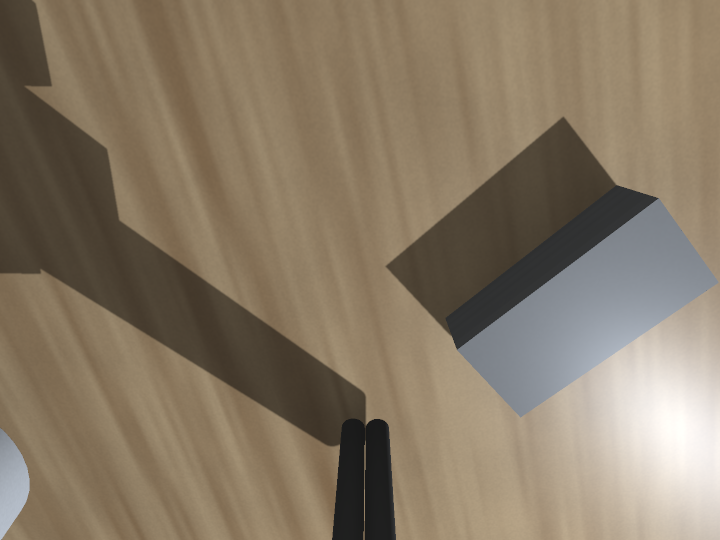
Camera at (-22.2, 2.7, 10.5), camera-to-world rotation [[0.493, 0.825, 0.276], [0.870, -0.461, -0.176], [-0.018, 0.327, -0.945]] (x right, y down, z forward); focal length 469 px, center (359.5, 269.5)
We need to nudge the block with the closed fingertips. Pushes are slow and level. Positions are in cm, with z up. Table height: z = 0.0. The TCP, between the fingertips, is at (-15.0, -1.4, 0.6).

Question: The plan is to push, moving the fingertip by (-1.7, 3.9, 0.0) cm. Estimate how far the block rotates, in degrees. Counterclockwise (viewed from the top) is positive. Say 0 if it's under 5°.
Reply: -14
